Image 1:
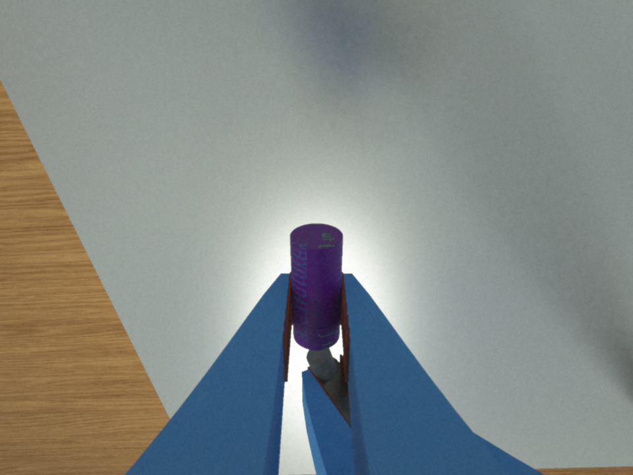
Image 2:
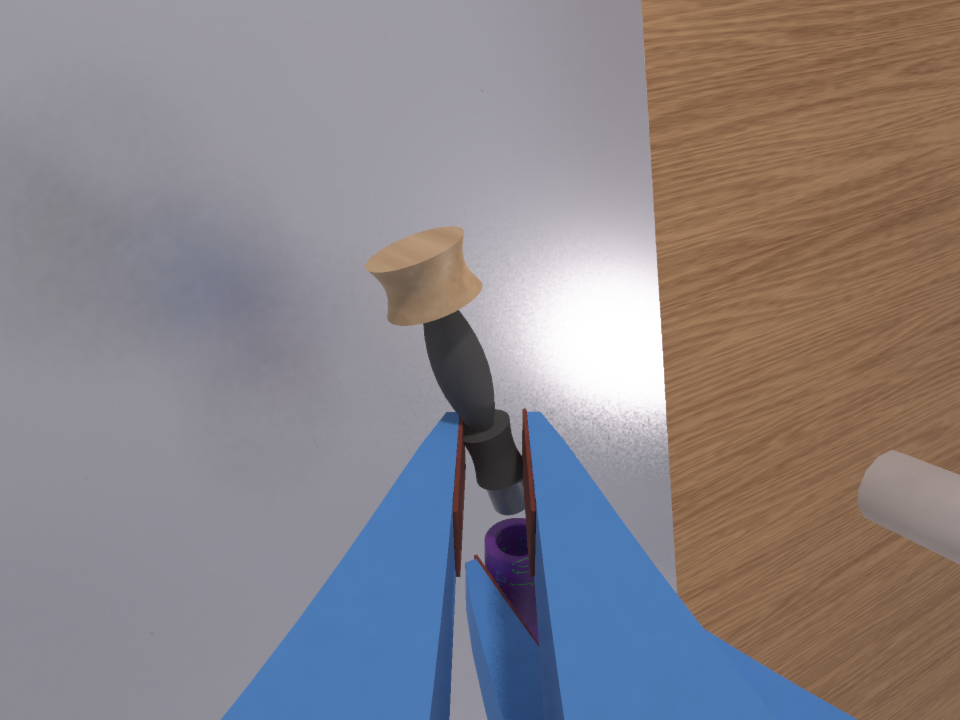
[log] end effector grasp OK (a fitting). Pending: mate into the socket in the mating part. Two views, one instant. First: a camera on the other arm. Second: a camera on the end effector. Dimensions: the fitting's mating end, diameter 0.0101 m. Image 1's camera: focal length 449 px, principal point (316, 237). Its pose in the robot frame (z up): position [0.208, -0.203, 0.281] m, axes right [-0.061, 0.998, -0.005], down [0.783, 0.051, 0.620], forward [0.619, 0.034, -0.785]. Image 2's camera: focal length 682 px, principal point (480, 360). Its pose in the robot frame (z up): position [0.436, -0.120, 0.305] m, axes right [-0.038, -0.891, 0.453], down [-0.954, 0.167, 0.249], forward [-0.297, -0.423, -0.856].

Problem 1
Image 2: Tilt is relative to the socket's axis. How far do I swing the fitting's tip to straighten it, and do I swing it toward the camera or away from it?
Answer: 2°, toward the camera
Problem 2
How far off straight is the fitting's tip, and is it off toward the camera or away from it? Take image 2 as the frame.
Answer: 2°, away from the camera
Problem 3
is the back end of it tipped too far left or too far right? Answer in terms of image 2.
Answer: left
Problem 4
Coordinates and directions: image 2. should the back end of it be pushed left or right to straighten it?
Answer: right
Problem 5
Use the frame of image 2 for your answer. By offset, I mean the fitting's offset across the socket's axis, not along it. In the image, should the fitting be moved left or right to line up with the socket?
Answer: Right
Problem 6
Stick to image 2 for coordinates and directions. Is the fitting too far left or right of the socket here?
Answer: left
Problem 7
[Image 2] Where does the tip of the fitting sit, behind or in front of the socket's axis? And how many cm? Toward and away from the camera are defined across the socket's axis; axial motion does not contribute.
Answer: Behind, 0.12 cm
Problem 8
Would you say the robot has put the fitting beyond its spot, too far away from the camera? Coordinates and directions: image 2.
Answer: Yes
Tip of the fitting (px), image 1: (318, 354)
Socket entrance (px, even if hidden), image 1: (316, 334)
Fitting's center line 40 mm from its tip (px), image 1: (342, 411)
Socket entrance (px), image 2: (518, 539)
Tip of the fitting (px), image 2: (513, 501)
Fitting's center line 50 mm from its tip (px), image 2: (446, 329)
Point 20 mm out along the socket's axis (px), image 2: (519, 475)
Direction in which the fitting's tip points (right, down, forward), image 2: [0.31, 0.84, 0.44]
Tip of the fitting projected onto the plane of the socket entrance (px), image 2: (513, 536)
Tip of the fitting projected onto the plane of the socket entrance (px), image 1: (318, 331)
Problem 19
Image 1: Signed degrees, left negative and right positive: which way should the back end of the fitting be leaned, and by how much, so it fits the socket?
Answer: -16°
